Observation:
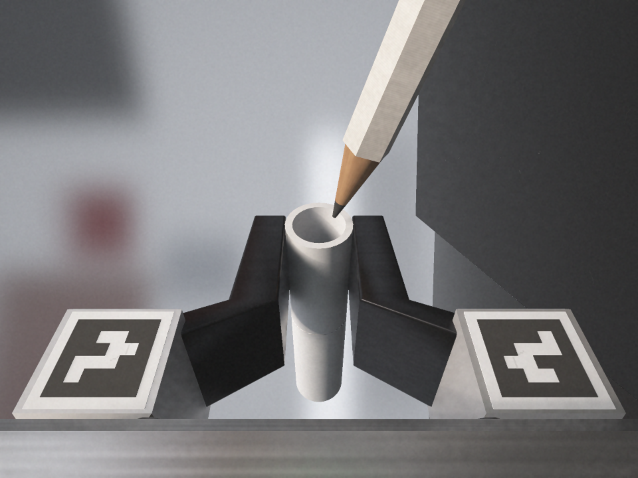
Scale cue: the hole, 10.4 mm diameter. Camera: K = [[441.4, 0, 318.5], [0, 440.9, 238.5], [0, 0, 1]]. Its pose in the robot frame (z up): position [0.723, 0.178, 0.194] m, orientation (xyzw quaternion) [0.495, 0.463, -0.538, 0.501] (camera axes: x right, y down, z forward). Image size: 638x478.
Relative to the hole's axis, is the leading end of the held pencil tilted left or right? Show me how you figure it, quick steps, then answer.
Leading end at (334, 216)
30 mm back along its center line: (400, 70)
If it were straight, that would be at (339, 58)
The difference has a component of 61.8 px right
At about 6.99 px/mm, that's 61.8 / 6.99 = 8.8 mm
Its tail end leans asin(8.8 / 30) = 17° that way, so its leading end points left
=> Left
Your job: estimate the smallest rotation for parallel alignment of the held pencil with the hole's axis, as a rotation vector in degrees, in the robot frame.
[13, 11, 1]
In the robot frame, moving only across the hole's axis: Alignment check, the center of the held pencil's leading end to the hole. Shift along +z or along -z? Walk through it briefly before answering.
Move right ≈ -2.9 mm, along [0.01, -0.07, -1.00]
Move farther from the camera ≈ 0.2 mm, along [-0.75, -0.67, 0.04]
z: -2.9 × -1.0 + 0.2 × 0.04 = 2.9 mm
=> +z
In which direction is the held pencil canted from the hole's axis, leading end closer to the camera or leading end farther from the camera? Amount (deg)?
1° farther
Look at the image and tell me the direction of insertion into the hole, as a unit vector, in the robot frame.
[0.67, -0.74, 0.06]
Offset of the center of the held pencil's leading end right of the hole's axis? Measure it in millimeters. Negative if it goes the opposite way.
+2.9
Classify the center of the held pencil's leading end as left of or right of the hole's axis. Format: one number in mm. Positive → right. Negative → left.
+2.9
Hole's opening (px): (318, 224)
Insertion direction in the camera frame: [0.00, 0.72, 0.70]
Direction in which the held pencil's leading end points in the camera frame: [-0.29, 0.67, 0.69]
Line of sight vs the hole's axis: 48°
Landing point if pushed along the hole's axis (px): (334, 225)
